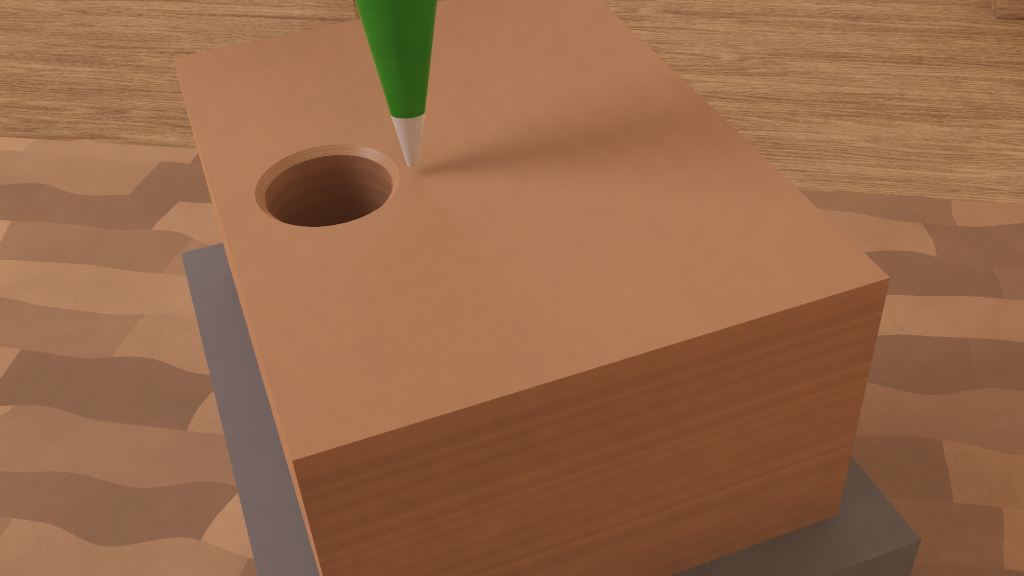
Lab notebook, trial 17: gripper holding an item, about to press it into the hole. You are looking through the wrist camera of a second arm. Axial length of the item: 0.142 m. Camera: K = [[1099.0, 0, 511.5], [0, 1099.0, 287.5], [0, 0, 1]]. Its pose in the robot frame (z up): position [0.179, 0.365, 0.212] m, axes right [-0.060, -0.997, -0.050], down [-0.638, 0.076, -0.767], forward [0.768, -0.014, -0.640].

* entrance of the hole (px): [327, 183]
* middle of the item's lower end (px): [412, 164]
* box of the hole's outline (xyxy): [263, 148, 391, 221]
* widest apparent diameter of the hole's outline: 130 px
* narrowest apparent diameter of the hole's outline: 71 px
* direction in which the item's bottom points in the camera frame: [0.05, 0.88, 0.46]
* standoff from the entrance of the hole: 1 mm
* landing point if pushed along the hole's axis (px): [414, 172]

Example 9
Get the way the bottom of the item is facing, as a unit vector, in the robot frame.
[-0.21, 0.01, -0.98]

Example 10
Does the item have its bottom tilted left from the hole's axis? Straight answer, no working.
yes

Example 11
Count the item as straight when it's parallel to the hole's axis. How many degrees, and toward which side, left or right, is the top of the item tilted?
2 degrees, right

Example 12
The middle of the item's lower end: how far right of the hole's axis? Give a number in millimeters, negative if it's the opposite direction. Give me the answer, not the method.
12

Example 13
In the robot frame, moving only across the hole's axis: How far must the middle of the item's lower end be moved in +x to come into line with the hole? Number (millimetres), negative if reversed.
-1

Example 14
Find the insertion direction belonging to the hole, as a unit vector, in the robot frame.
[0.00, 0.00, -1.00]

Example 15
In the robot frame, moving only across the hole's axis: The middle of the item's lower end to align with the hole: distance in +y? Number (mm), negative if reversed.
12

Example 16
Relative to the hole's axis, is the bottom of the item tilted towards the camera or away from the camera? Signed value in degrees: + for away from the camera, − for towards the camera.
-12

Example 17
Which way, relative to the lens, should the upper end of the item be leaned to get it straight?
Toward the lens
